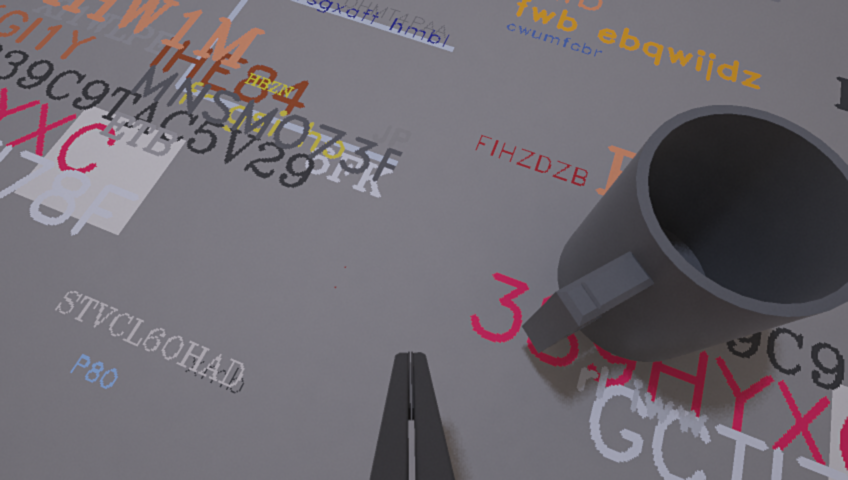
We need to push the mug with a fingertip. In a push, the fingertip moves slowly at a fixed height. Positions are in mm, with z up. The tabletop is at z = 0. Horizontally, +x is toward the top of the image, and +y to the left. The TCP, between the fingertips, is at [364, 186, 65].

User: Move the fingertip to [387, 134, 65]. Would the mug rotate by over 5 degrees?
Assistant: No

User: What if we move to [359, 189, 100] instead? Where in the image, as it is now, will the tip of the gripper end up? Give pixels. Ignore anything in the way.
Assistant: [391, 357]

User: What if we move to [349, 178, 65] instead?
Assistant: [436, 414]

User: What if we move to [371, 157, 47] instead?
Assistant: [497, 344]

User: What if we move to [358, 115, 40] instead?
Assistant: [620, 388]

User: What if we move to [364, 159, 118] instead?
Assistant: [554, 312]

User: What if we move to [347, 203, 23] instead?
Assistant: [362, 424]

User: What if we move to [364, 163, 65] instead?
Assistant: [487, 357]

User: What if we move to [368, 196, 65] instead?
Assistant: [375, 346]
